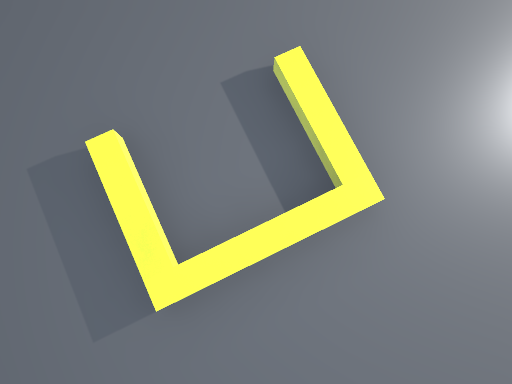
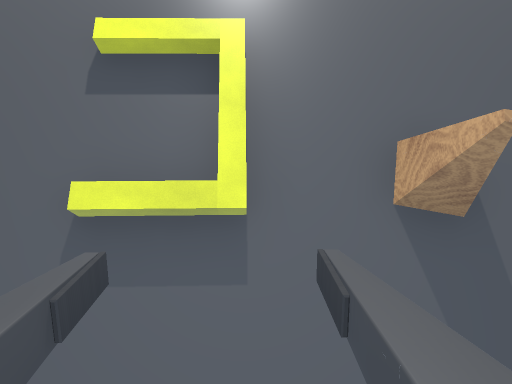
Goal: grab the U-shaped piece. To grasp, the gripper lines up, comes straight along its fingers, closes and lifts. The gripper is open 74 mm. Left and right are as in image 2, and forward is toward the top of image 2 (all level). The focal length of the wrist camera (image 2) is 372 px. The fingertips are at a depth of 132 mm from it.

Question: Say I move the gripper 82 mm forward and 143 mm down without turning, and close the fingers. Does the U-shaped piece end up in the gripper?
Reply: No.

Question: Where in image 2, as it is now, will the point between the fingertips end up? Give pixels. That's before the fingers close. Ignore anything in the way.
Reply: [231, 183]

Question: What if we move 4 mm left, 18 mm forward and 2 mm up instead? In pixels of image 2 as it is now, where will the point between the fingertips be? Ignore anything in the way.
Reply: [203, 215]

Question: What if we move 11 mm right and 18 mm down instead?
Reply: [245, 272]
